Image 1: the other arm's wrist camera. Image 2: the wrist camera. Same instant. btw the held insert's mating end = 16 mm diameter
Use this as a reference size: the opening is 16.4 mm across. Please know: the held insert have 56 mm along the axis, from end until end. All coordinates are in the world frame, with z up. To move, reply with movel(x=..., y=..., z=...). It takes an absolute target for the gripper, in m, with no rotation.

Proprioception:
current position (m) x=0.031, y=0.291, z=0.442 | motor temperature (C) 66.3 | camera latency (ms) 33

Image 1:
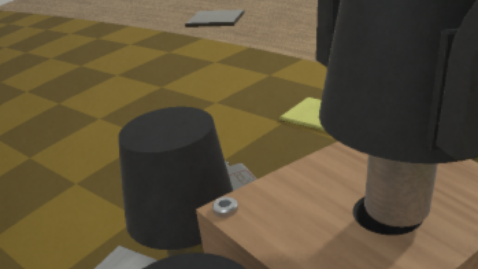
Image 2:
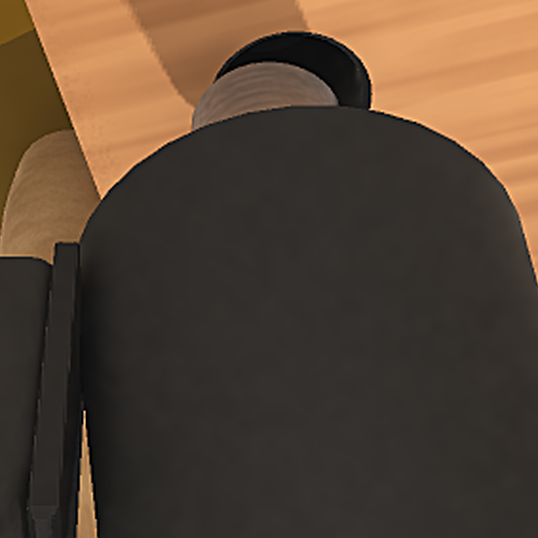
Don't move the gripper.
movel(x=0.031, y=0.291, z=0.442)

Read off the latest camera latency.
33 ms
